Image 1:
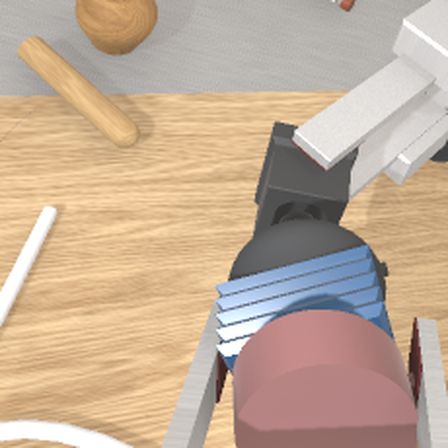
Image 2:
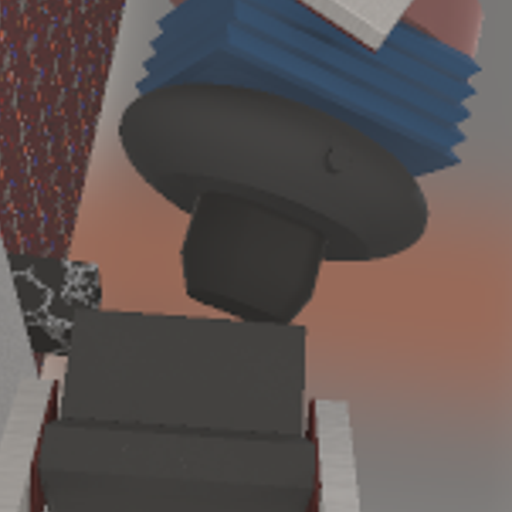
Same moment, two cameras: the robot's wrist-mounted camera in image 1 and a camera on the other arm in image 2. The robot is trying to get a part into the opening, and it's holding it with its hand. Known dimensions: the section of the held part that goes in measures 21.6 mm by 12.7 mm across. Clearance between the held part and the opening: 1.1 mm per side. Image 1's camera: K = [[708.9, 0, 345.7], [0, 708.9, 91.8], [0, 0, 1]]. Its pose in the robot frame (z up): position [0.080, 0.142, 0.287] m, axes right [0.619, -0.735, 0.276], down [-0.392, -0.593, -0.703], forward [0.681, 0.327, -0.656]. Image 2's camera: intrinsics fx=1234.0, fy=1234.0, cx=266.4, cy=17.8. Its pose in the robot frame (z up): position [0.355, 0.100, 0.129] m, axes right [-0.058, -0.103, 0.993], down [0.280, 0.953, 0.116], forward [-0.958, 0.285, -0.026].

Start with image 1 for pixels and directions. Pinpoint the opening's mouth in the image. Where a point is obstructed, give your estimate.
(297, 225)
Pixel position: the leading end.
(299, 231)
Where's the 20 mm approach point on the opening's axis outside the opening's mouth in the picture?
(289, 286)
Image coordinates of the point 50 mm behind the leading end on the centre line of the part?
(324, 396)
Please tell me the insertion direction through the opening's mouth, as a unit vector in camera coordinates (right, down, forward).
[0.06, -0.71, 0.70]
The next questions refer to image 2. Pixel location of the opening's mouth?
(188, 346)
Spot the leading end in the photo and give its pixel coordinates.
(237, 309)
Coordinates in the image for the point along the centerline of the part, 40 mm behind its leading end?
(304, 71)
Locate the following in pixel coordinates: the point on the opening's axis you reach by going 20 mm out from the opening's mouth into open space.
(199, 222)
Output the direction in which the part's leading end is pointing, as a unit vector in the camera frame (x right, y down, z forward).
[-0.26, 0.86, -0.43]
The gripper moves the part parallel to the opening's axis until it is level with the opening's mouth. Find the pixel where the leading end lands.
(234, 350)
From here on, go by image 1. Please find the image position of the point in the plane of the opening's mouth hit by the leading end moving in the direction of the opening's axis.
(301, 212)
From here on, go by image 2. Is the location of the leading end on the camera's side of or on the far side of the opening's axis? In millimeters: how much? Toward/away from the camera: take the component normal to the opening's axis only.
far side, 0.1 mm
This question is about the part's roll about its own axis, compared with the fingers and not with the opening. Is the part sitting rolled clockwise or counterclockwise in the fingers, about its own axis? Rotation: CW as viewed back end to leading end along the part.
counterclockwise
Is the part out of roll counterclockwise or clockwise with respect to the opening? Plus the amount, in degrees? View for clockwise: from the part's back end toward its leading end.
counterclockwise, 24.9 degrees
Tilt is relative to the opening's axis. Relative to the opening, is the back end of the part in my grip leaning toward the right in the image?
Yes
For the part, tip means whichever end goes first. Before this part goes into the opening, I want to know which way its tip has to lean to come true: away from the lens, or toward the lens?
Toward the lens
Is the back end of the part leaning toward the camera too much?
Yes
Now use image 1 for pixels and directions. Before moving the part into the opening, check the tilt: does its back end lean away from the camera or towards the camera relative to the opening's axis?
towards
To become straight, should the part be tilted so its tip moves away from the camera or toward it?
It should be tilted so its tip moves toward the camera.
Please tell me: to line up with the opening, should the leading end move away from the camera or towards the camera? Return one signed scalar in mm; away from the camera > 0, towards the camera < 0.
6.6
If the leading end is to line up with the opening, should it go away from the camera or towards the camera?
away
